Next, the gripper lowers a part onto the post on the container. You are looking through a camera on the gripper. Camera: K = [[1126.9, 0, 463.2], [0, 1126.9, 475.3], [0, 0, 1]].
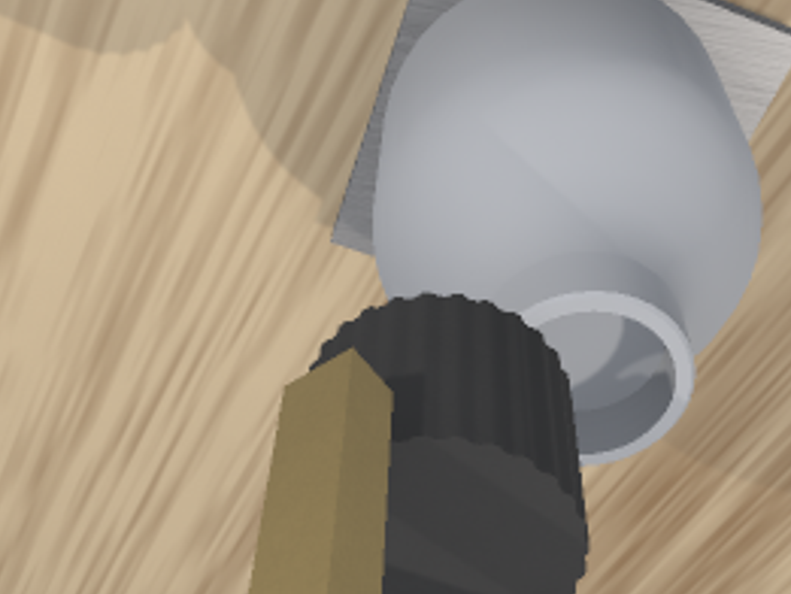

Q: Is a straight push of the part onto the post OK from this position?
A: Not yet. Shift the part 24 mm to the right and 7 mm further from the camera. Then slide it straight on.
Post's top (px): [586, 386]
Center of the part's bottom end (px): [438, 406]
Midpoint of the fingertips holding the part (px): [448, 497]
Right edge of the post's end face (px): [691, 380]
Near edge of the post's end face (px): [585, 297]
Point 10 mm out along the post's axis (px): [591, 424]
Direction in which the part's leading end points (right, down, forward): [0.00, -0.66, 0.75]
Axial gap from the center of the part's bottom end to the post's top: 12 mm
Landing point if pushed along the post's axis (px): [439, 361]
